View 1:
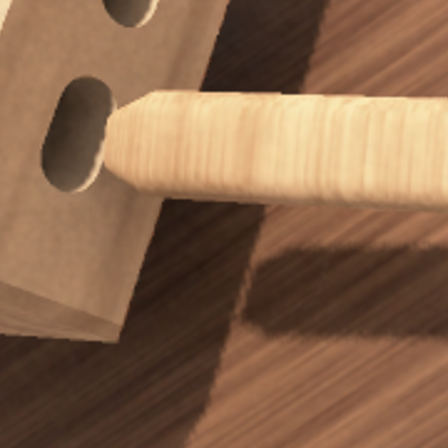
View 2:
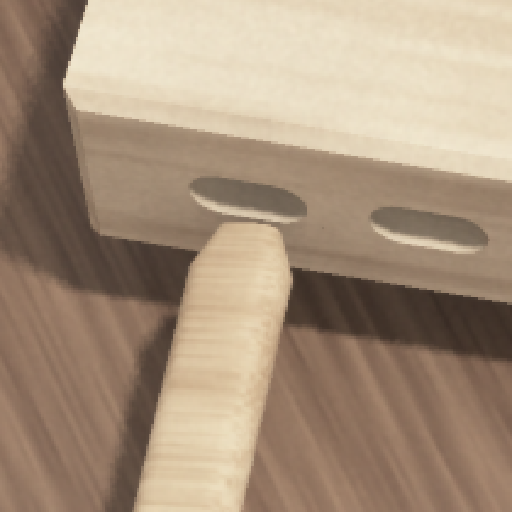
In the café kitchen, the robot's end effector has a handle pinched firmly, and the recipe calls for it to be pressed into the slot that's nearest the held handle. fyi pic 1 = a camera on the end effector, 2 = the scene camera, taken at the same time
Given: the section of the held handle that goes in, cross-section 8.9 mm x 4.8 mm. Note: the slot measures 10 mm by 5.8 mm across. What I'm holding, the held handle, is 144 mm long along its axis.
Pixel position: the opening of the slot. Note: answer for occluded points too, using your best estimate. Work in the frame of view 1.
(80, 134)

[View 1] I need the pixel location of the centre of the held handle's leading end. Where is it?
(117, 142)

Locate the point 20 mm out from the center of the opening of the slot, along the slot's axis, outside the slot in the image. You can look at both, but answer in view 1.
(267, 133)

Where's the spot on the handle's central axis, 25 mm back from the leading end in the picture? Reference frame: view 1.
(377, 153)

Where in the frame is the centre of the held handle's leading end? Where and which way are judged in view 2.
(250, 230)

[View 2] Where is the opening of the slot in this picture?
(248, 199)

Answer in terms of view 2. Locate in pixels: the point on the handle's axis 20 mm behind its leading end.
(200, 453)

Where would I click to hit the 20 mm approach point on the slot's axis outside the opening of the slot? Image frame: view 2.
(192, 410)

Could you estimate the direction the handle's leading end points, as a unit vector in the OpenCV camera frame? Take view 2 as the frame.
[0.16, -0.91, 0.38]

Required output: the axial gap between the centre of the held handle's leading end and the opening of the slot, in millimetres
1 mm

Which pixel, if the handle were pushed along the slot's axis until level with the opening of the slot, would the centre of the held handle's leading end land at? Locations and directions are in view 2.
(254, 216)

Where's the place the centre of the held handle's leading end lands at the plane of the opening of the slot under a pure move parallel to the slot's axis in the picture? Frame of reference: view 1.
(105, 142)

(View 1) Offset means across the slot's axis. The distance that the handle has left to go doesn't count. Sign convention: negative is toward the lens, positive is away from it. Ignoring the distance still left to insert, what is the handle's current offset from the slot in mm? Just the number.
2

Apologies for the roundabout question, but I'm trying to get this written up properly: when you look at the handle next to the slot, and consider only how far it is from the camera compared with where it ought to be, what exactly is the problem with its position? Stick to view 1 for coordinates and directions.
It's too far from the camera

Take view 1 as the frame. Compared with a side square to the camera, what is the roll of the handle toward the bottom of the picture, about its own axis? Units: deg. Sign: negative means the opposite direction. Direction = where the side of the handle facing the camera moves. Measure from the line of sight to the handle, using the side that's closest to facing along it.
-4.4

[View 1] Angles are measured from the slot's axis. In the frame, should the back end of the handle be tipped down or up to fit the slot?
up

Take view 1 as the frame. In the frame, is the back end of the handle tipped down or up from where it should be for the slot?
down

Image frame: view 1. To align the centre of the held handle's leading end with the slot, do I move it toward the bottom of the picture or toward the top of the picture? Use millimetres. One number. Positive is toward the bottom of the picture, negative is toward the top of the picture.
-1

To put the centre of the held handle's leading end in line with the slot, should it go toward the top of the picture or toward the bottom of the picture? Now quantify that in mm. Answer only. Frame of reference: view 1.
Up, 1 mm

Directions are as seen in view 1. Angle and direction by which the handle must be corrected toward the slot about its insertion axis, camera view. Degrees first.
16.5° clockwise

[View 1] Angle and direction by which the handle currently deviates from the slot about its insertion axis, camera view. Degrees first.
16.5° counterclockwise

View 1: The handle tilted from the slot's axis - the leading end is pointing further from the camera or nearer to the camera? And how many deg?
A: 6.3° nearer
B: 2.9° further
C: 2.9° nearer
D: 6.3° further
A

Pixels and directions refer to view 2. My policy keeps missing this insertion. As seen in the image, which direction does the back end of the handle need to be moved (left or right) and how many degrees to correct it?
Left, 1.9 degrees

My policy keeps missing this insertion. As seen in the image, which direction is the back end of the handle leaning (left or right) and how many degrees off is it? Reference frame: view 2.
Right, 1.9 degrees
